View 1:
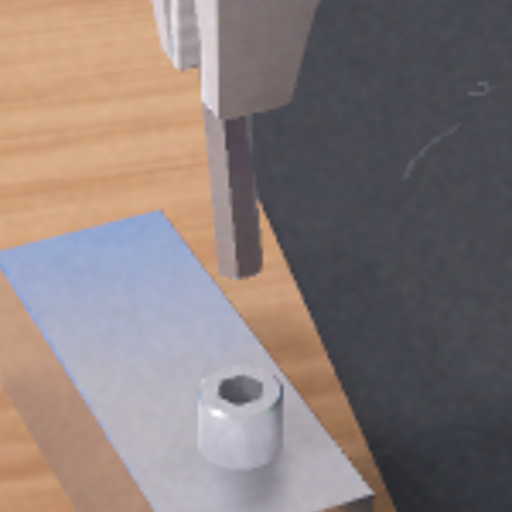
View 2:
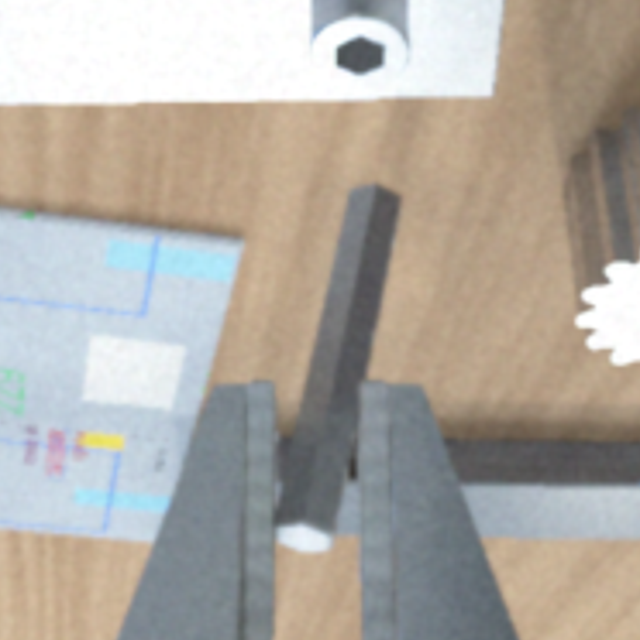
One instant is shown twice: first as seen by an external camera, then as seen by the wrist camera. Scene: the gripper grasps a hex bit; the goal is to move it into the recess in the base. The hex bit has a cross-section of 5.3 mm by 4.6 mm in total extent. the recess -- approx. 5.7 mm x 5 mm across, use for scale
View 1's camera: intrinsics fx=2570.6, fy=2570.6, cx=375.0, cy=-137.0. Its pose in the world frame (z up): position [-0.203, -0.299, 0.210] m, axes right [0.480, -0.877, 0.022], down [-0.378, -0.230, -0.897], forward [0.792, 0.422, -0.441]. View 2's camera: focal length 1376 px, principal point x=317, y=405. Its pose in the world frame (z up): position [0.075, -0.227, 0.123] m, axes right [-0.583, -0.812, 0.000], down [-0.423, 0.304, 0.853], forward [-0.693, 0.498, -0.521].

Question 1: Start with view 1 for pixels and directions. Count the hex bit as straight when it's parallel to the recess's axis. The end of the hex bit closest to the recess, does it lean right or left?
It leans right.
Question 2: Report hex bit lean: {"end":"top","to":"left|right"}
{"end":"top","to":"left"}
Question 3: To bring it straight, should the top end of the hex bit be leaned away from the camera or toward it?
Lean it 10 degrees toward the camera.
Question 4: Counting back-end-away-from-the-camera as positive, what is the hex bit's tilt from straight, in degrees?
10 degrees
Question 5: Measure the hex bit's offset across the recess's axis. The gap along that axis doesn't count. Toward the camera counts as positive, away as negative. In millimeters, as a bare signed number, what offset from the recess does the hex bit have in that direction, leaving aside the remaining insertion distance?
1.2
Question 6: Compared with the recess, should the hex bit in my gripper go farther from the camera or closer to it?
It should go farther from the camera.
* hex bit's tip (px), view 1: x=241, y=270
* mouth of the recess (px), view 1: x=240, y=389
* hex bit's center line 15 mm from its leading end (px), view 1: x=229, y=144
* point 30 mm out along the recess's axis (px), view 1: x=240, y=165
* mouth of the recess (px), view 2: x=359, y=56
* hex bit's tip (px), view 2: x=376, y=199
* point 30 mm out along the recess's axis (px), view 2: x=365, y=316
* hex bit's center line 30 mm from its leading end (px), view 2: x=311, y=498
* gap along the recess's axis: 17.1 mm
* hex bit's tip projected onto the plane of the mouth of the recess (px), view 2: x=372, y=59
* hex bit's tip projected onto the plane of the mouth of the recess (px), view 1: x=241, y=396
